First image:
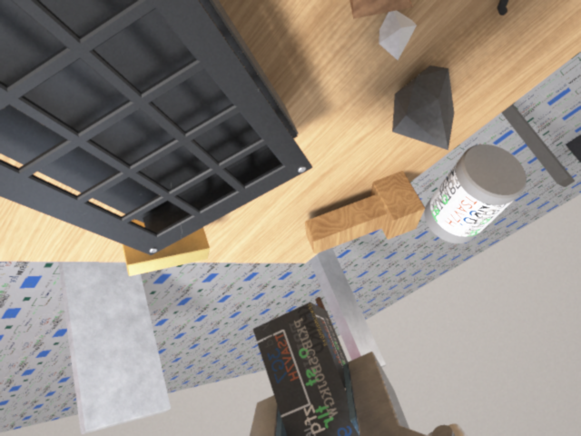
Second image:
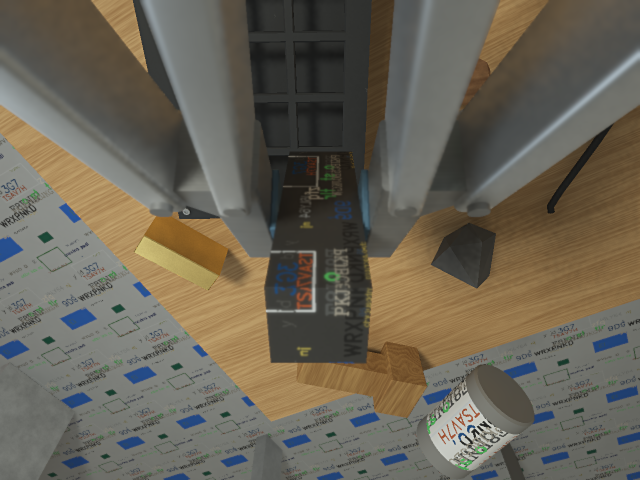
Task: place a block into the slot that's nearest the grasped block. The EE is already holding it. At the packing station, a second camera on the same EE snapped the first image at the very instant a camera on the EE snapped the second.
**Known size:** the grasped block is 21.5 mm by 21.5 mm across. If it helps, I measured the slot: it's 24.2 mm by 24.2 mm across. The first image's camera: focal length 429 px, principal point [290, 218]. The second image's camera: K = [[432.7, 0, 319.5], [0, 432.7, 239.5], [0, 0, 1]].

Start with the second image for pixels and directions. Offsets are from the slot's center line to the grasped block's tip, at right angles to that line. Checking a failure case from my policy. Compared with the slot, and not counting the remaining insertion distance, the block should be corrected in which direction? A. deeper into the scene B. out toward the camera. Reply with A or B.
A
